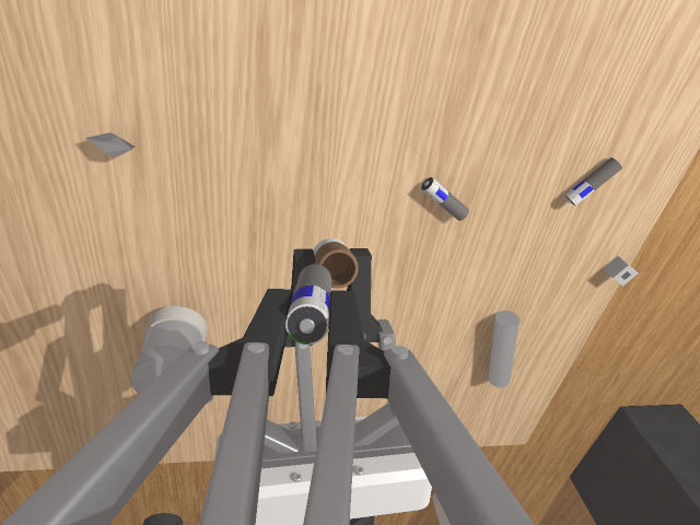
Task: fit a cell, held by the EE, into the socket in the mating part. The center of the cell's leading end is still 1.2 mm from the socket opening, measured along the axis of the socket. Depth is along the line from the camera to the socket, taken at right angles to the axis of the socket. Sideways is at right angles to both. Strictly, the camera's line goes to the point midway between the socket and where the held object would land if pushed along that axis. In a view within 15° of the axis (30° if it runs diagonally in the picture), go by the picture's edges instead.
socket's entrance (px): (338, 269)
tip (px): (315, 279)
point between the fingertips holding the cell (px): (311, 302)
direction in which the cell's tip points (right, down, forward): [-0.02, -0.25, 0.97]
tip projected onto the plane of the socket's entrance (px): (315, 279)
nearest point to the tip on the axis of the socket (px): (339, 270)
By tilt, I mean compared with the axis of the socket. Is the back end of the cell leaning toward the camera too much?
Yes
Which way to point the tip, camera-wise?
Toward the camera.
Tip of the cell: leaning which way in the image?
Right
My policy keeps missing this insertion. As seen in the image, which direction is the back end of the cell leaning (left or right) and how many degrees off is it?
Left, 8 degrees
